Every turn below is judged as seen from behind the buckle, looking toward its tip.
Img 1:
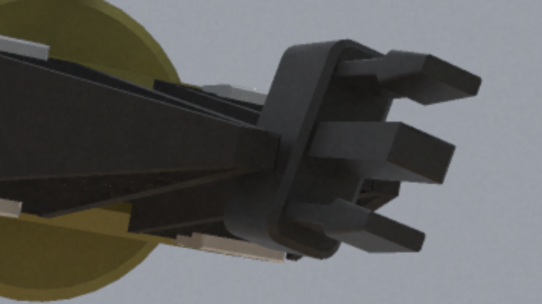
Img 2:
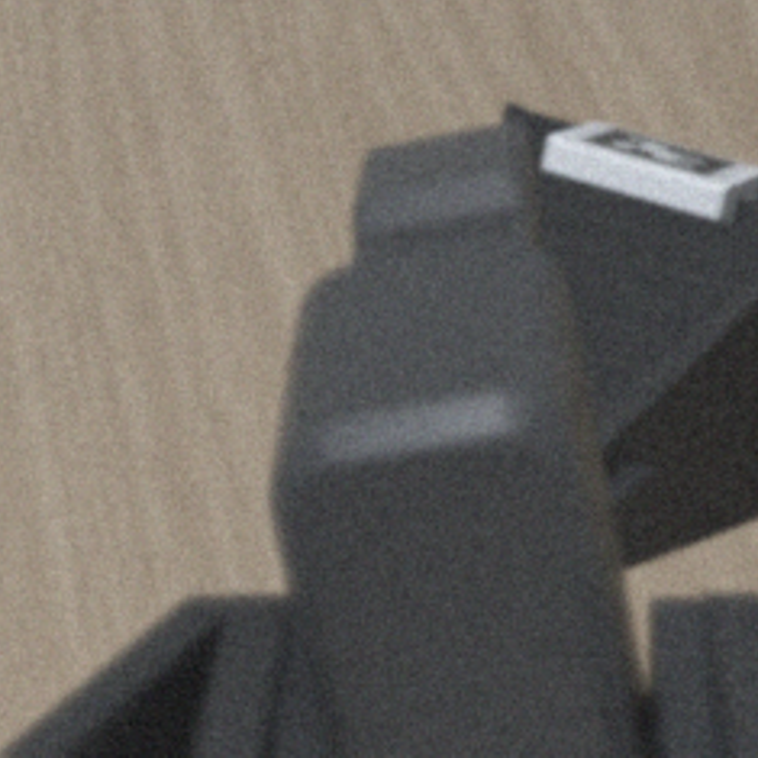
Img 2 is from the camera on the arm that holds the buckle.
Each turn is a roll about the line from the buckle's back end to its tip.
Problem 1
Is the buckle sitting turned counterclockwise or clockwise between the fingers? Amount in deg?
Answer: 11 deg counterclockwise
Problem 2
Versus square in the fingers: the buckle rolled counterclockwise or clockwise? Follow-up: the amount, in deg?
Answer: 11 deg counterclockwise
